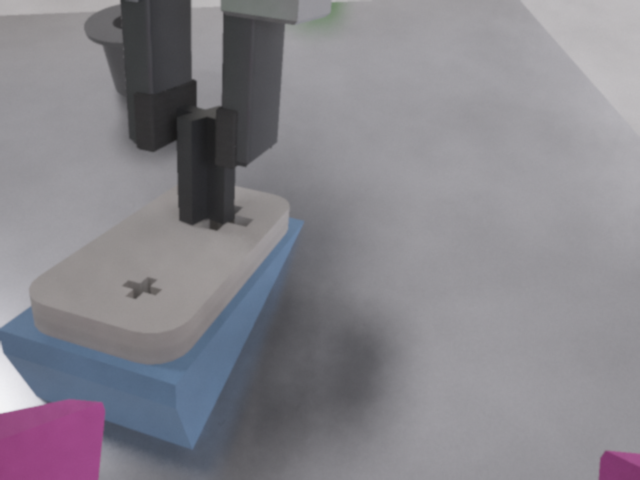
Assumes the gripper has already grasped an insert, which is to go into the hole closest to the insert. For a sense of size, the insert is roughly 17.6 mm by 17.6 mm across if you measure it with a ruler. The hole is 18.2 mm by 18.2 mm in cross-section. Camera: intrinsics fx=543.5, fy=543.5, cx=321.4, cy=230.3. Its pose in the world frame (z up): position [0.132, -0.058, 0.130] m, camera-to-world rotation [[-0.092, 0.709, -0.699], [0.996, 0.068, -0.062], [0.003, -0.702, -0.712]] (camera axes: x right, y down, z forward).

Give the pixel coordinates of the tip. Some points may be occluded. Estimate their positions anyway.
(205, 213)
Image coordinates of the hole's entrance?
(222, 216)
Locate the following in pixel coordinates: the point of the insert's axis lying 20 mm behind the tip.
(206, 150)
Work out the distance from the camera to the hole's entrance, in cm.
16.7 cm
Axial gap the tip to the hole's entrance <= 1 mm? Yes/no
yes
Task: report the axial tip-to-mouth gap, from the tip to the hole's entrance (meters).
0.0003
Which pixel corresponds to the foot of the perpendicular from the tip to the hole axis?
(222, 215)
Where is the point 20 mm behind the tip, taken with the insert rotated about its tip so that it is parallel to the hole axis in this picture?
(206, 150)
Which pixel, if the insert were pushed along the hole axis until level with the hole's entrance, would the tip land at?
(205, 214)
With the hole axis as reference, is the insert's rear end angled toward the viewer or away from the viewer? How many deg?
0°
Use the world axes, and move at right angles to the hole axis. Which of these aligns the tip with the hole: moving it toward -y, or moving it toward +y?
+y
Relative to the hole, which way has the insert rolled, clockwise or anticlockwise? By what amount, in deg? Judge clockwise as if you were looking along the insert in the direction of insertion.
13° clockwise
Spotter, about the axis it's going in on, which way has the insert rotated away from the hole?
Clockwise
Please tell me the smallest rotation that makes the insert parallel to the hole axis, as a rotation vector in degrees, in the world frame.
[0, 0, 0]
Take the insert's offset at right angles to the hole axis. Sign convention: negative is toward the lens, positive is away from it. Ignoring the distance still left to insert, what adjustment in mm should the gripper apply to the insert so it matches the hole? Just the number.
-1.4
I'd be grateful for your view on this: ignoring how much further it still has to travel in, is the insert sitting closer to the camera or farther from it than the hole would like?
farther
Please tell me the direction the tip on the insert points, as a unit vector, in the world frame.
[0.31, -0.07, -0.95]
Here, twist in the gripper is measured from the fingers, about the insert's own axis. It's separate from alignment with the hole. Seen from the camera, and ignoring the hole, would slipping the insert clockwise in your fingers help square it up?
No
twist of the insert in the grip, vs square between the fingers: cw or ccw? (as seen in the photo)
cw
